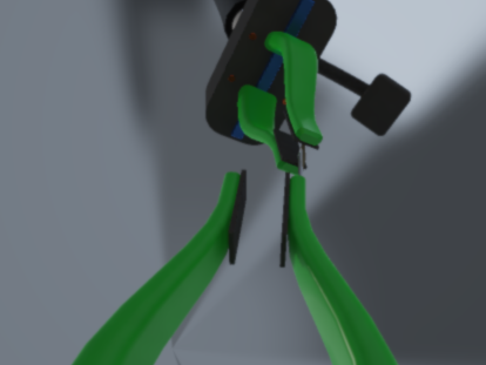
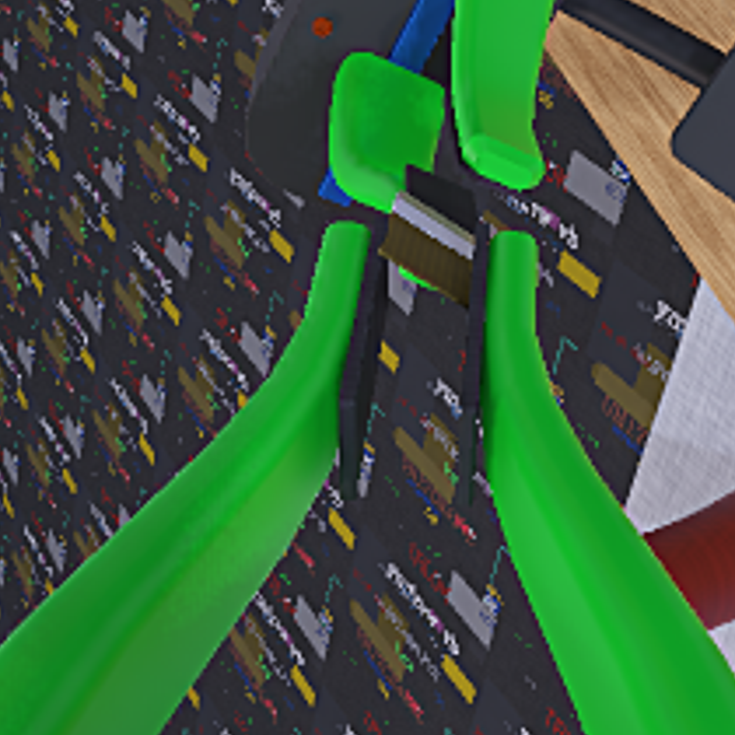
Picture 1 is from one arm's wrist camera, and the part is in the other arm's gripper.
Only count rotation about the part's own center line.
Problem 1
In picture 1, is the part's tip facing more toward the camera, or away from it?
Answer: toward
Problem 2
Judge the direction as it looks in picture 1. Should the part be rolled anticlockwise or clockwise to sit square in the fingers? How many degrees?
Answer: clockwise, 30.6°
